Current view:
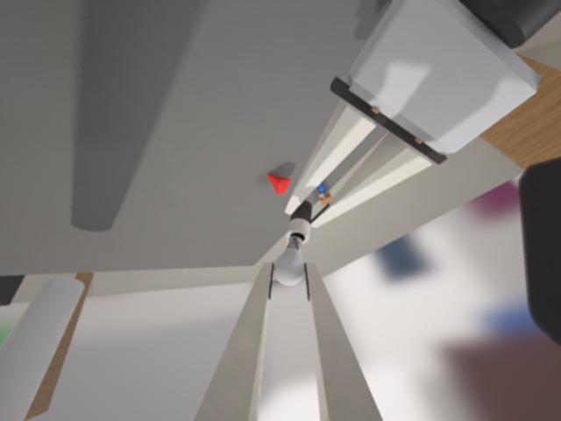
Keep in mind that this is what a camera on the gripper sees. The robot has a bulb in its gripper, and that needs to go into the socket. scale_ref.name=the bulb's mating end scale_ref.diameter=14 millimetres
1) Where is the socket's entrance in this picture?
[297, 237]
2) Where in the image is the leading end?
[295, 240]
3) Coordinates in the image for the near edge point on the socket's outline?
[298, 232]
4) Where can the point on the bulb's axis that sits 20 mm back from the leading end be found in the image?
[291, 258]
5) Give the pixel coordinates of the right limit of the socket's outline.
[305, 238]
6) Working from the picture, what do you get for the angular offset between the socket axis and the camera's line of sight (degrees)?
51.3
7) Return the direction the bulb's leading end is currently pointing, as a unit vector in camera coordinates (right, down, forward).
[0.22, -0.68, 0.70]
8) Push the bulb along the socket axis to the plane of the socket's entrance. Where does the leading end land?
[295, 238]
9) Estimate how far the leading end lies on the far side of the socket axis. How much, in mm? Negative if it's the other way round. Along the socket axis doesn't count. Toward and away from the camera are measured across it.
2
